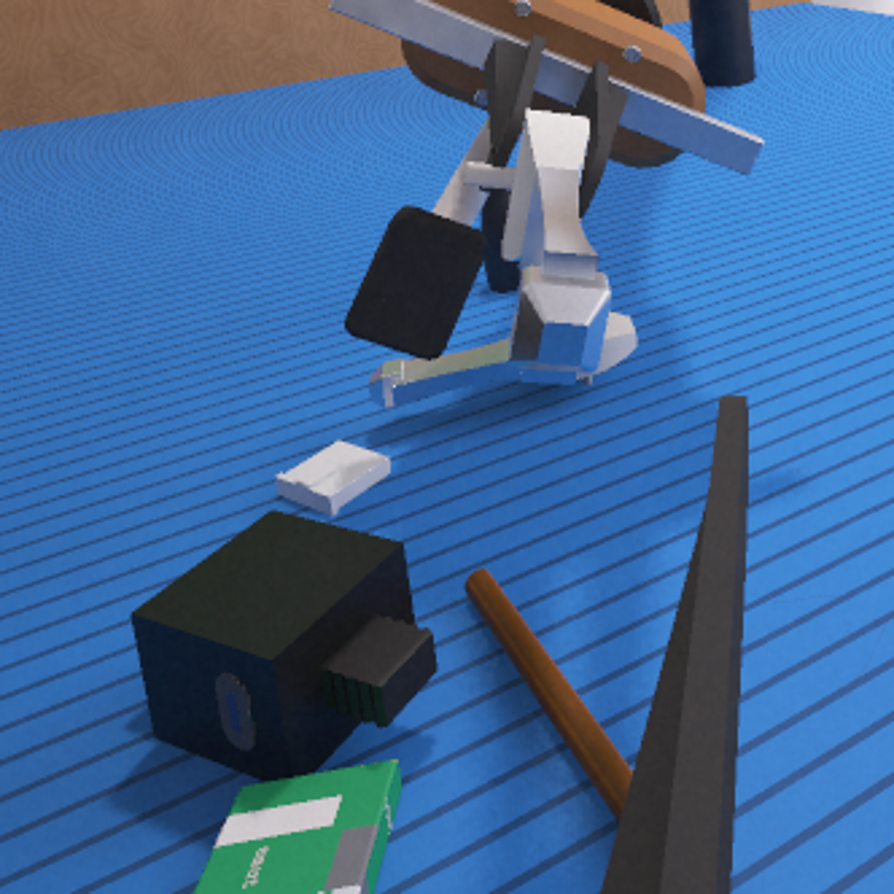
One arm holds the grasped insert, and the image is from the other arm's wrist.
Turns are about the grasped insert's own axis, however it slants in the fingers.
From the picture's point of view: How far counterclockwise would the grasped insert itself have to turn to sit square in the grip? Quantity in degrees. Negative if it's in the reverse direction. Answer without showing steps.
-13.5

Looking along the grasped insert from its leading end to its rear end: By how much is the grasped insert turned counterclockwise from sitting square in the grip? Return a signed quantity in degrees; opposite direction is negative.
13.5

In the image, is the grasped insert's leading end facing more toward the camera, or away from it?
Toward
